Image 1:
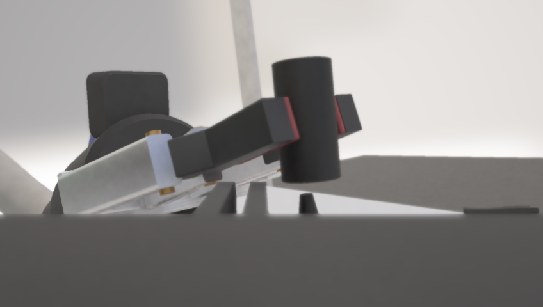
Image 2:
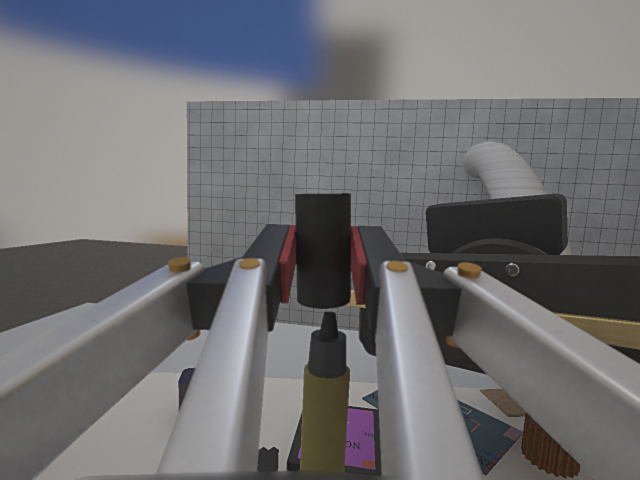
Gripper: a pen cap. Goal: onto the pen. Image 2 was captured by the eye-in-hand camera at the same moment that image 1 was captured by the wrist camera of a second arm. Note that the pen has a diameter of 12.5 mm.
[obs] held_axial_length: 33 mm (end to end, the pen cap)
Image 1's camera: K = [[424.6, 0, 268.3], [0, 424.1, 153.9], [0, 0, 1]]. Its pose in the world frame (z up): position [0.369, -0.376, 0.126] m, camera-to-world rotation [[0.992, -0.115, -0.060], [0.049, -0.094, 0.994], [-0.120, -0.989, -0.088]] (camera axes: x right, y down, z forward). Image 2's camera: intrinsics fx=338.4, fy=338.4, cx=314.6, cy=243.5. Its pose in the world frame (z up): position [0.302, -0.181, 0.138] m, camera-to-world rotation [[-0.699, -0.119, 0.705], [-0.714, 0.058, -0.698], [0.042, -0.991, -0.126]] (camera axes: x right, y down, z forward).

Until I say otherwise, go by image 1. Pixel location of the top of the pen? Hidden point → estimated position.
(306, 194)
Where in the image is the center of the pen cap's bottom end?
(311, 179)
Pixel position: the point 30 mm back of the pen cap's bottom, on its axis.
(302, 73)
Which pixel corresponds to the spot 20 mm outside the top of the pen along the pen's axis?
(298, 124)
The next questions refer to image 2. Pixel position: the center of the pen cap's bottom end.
(323, 300)
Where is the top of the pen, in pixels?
(329, 313)
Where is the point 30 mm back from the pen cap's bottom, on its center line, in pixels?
(322, 204)
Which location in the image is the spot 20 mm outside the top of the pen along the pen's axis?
(332, 250)
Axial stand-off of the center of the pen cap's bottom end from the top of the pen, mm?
3.8 mm
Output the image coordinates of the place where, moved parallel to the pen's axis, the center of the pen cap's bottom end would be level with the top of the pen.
(323, 312)
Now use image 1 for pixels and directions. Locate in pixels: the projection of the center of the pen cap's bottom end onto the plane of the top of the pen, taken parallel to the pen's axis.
(312, 192)
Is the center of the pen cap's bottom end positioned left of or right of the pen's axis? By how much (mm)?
right, 1.9 mm
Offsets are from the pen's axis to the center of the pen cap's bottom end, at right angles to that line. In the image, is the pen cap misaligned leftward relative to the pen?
No
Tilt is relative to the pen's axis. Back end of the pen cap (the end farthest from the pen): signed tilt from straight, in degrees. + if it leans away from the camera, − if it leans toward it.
3°
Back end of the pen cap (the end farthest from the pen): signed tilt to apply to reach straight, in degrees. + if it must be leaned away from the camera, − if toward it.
-3°
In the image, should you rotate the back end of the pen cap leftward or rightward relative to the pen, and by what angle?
Leftward, 2°
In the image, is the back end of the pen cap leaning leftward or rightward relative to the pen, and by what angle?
Rightward, 2°
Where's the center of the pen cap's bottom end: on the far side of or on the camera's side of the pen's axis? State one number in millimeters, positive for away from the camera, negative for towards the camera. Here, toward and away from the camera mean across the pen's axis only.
+1.0
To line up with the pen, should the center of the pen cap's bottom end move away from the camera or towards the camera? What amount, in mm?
towards, 1.0 mm
